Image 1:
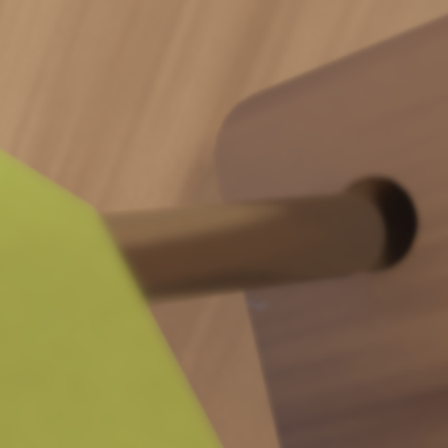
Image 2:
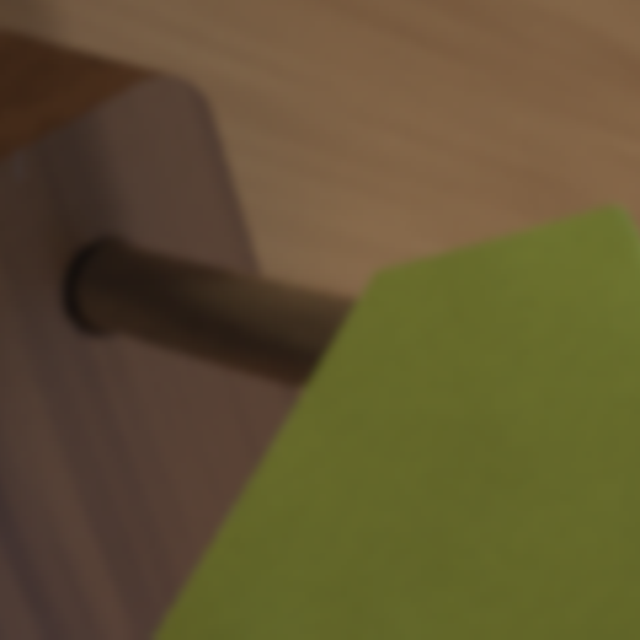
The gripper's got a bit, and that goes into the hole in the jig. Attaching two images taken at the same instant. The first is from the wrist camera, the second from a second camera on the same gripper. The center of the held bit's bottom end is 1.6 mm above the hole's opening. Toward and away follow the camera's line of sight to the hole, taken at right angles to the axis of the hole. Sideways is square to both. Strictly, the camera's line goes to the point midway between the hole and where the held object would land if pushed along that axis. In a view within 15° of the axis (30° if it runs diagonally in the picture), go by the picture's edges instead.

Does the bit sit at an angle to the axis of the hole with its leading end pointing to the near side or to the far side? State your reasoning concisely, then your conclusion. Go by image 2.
Leading end at [112, 285]
20 mm back along its center line: [309, 339]
If it were straight, that would be at [334, 369]
The difference has a component of 31.7 px to the near side
At about 12.34 px/mm, that's 31.7 / 12.34 = 2.6 mm
Its tail end leans asin(2.6 / 20) = 7° that way, so its leading end points to the far side
So: Far side

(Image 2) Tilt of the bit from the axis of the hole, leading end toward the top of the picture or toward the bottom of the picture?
Down

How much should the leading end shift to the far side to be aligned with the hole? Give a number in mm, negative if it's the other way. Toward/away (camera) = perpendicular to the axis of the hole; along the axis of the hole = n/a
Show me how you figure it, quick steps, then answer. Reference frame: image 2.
Image 2: leading end at [112, 285], hole at [106, 286]
Image 1: leading end at [353, 233], hole at [372, 223]
Let g be the gap along the axis, d the offset away from image 2's camera, and s the offset downward in image 2
s ≈ -0.2 mm
In image 2 it looks 0.3 mm out along the axis: 0.65 g + 0.76 d = 0.3
In image 1 it looks 1.3 mm out along the axis: 0.46 g - 0.43 d - 0.78 s = 1.3
Solving: g = 1.6 mm, d = -1.0 mm
So: 1.0
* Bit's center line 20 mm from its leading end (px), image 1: [162, 255]
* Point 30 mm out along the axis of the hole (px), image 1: [116, 214]
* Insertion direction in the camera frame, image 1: [0.66, -0.02, 0.76]
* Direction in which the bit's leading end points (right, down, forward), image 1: [0.74, -0.10, 0.67]
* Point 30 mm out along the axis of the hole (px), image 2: [457, 414]
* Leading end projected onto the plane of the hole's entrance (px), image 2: [96, 279]
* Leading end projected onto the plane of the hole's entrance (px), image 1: [363, 233]
